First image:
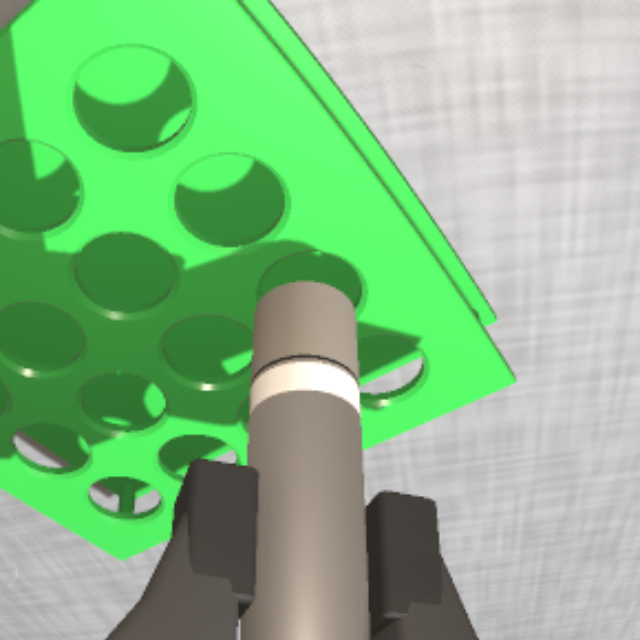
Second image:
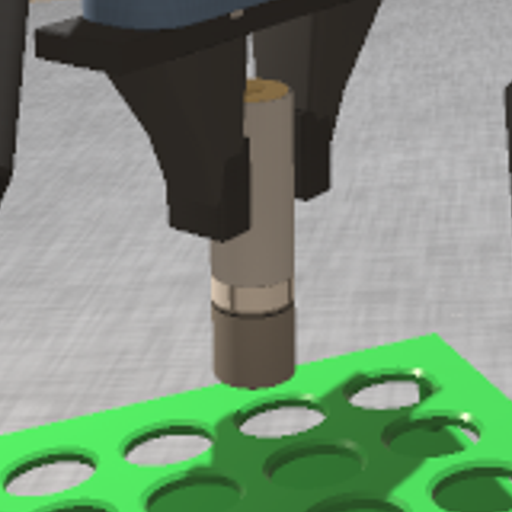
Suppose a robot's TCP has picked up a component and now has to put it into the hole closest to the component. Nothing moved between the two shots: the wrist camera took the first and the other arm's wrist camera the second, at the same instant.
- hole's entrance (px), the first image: (312, 295)
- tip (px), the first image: (304, 315)
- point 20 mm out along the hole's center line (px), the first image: (316, 365)
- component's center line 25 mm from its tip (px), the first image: (304, 428)
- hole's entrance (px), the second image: (281, 413)
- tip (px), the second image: (254, 370)
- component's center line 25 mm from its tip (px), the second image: (252, 266)
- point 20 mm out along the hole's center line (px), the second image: (269, 329)
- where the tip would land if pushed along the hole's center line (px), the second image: (260, 417)
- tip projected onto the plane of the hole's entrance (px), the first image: (302, 279)

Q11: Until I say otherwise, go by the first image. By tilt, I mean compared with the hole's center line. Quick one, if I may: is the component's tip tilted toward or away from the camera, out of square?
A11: Toward

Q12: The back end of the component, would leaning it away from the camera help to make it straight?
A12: No

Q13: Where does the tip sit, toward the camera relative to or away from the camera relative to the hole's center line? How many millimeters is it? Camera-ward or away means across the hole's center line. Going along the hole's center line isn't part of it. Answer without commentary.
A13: toward, 4.3 mm

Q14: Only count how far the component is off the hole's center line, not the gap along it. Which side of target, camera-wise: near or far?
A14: Near.

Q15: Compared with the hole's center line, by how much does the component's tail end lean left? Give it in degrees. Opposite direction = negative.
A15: 2

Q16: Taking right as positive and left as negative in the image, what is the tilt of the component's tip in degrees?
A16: 2°
